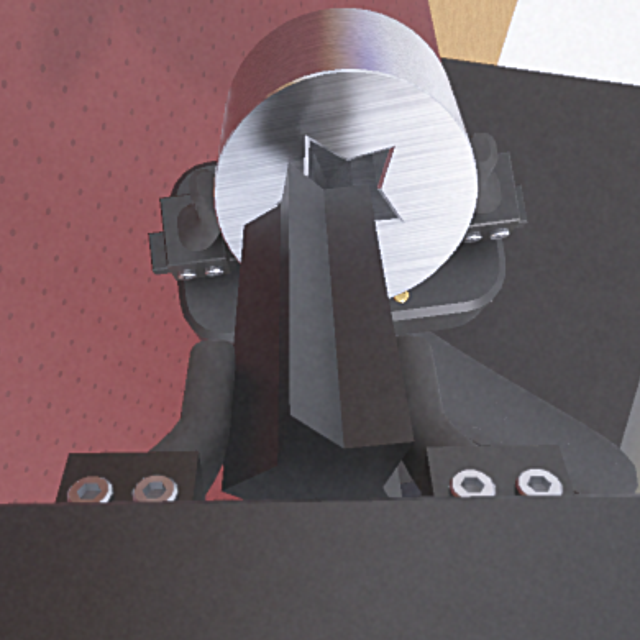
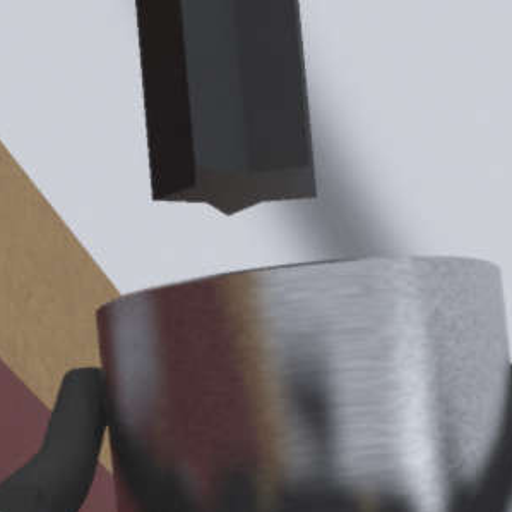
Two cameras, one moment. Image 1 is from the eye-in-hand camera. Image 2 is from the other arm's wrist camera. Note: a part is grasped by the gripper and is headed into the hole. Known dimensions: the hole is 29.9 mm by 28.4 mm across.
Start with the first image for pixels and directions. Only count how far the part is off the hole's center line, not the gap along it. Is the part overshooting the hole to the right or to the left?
left
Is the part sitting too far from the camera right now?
No
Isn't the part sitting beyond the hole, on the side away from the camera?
No
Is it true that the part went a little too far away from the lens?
No
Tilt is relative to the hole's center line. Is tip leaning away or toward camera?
away
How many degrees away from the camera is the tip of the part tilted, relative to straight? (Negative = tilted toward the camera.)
3°
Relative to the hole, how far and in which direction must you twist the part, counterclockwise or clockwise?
Twist it 10° counterclockwise.
